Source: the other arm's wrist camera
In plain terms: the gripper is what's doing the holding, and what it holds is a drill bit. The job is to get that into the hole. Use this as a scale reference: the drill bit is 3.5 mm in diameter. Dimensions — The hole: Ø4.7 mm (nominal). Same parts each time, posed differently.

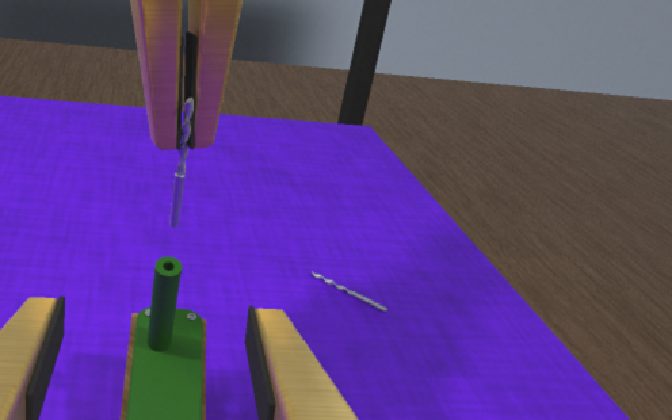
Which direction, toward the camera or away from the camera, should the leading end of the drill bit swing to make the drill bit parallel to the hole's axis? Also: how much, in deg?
0 degrees

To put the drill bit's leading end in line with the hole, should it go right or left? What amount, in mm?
0.0 mm
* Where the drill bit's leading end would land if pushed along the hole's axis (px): (168, 266)

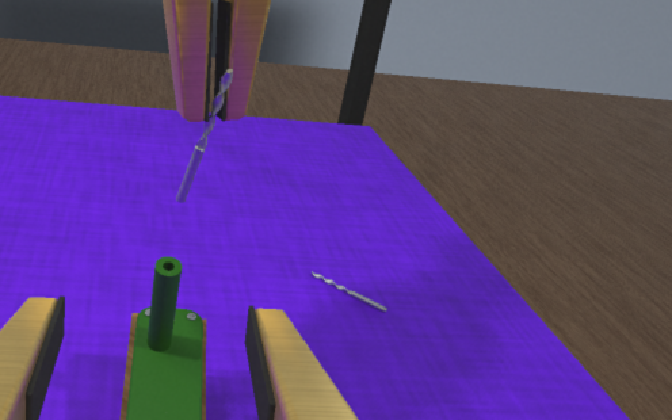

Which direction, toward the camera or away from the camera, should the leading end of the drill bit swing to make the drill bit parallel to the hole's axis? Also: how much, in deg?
2 degrees away

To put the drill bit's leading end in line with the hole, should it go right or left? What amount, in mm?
1.2 mm left
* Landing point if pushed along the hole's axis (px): (171, 265)

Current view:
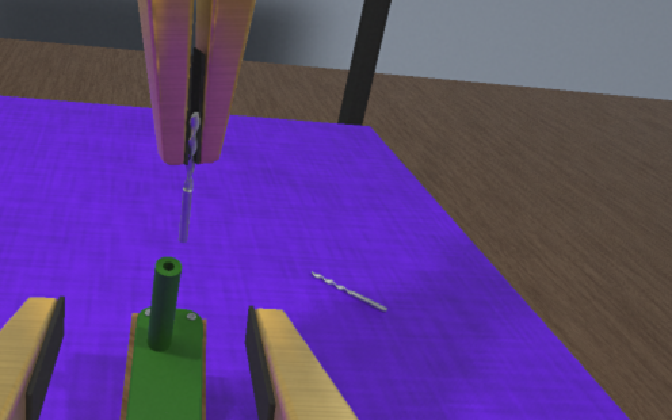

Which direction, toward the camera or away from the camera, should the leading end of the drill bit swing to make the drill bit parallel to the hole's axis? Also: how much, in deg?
2 degrees away

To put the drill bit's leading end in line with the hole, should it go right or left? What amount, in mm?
4.1 mm left
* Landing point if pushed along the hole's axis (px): (178, 272)

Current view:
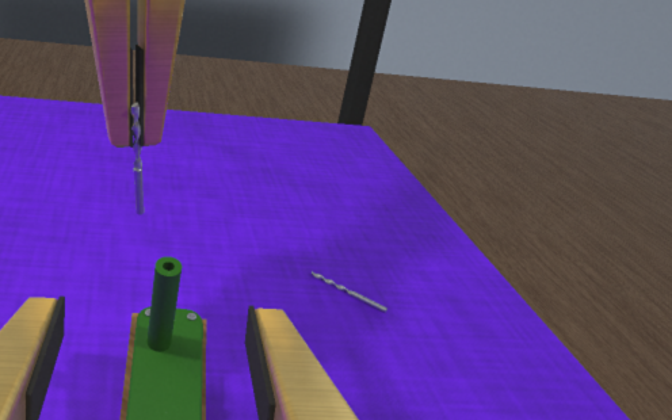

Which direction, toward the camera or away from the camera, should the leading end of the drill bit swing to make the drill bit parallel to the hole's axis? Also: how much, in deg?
1 degree toward

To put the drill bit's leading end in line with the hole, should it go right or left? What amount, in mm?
13.8 mm right
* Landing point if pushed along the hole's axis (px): (140, 213)

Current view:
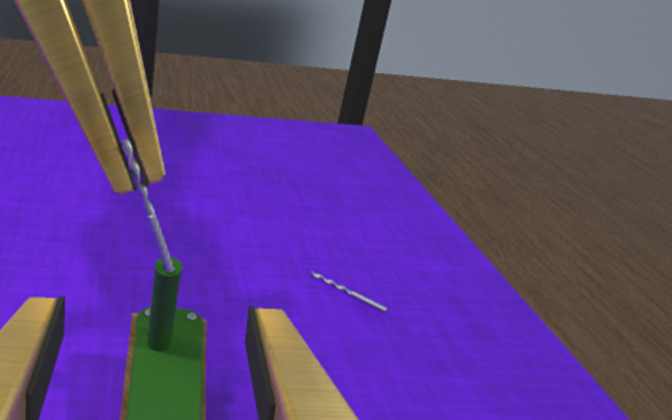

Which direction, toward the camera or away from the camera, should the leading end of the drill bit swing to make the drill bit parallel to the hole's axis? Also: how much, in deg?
19 degrees away

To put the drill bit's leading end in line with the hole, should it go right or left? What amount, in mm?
1.0 mm left
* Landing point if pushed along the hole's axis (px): (170, 272)

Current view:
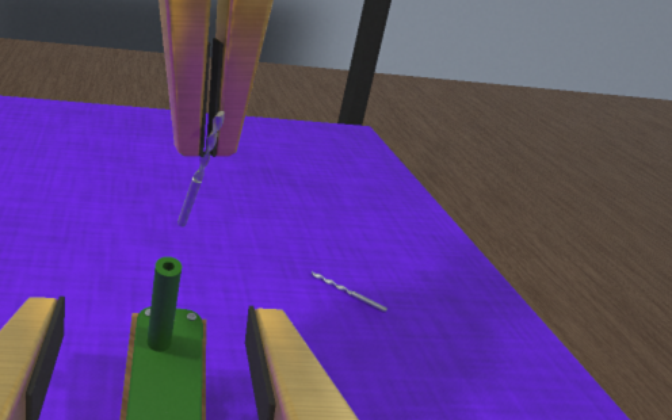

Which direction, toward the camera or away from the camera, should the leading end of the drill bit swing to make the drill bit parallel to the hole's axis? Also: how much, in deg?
6 degrees toward

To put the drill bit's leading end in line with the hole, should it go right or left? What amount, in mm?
2.8 mm left
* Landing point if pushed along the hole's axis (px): (175, 265)

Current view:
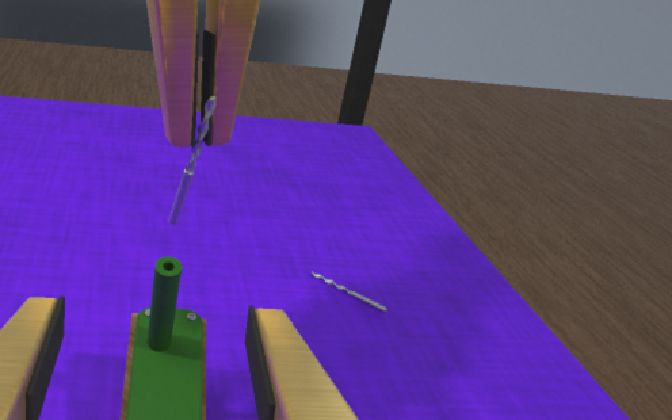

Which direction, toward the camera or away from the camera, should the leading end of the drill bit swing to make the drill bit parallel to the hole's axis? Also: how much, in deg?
3 degrees away

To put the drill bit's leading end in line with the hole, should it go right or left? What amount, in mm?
0.6 mm right
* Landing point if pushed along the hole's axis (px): (167, 263)

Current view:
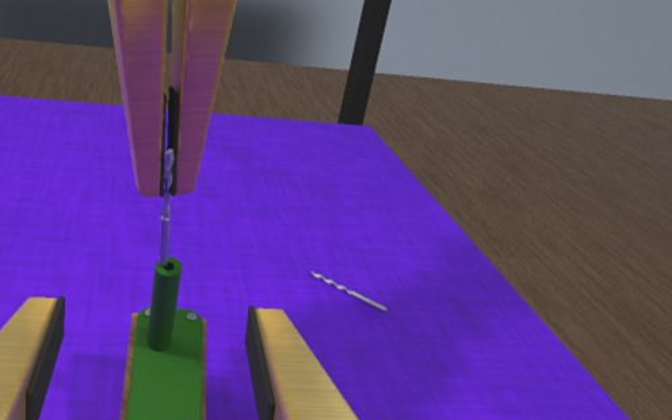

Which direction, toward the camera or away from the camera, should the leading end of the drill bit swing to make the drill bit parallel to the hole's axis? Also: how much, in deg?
1 degree toward

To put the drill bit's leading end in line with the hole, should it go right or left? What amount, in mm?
2.4 mm right
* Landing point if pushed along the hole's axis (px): (162, 265)
